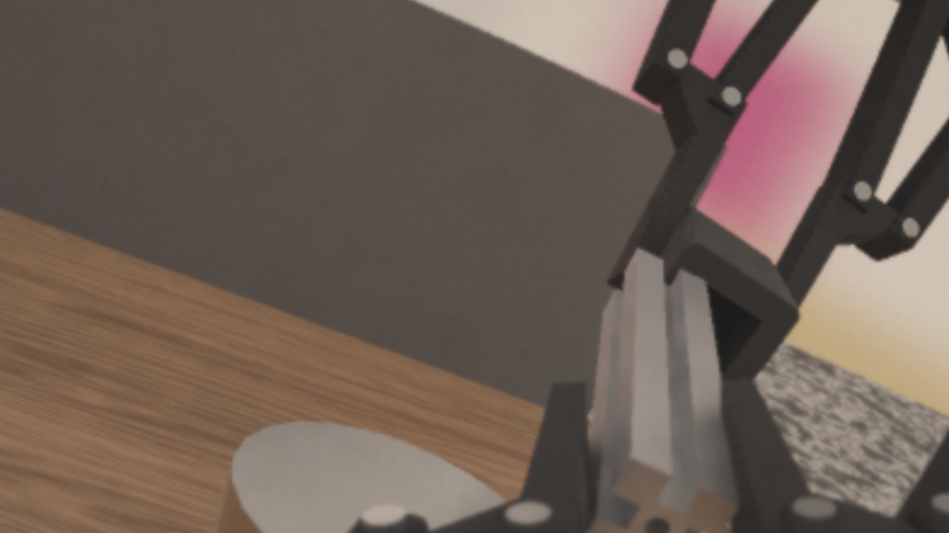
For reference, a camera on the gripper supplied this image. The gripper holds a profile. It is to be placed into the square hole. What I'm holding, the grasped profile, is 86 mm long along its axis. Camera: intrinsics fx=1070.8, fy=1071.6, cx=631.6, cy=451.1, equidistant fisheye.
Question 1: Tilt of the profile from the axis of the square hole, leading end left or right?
right

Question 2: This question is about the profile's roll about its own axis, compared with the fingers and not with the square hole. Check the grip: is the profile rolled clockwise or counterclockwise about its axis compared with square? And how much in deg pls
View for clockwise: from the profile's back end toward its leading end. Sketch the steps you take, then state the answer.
Across its leading end, its midline runs from [620, 280] to [687, 312]
Square in the fingers, that would run from [616, 296] to [692, 296]
So it's rolled about 27° clockwise
=> 27° clockwise

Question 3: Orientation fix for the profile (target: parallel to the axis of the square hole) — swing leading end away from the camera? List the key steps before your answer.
If it were straight, the profile would be seen about 16° from end-on
It's seen about 19° from end-on
Its back end leans 19 - 16 = 3° away from the camera, so its leading end points towards the camera
=> yes

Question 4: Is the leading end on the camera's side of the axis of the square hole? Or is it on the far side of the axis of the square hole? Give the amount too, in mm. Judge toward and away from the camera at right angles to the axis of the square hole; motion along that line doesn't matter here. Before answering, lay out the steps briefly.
Leading end at [654, 296], square hole at [710, 331]
Gap along the axis ≈ 3.4 mm
Pushed straight in, it lands at [653, 291]
Its miss has a component of 49.4 px towards the camera
Scale that way ≈ 4.72 px/mm
Offset = 49.4 / 4.72 = 10.5 mm
=> 10.5 mm to the camera's side

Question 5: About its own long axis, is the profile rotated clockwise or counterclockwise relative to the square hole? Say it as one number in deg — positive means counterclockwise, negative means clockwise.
+7

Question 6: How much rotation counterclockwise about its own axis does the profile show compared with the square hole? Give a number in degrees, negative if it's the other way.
+7
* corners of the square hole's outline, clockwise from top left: [701, 280], [762, 321], [719, 380], [657, 341]
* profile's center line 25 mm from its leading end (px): [654, 343]
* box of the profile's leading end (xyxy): [603, 247, 705, 343]
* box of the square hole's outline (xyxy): [657, 280, 762, 380]
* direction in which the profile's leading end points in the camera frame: [0.01, -0.47, 0.88]
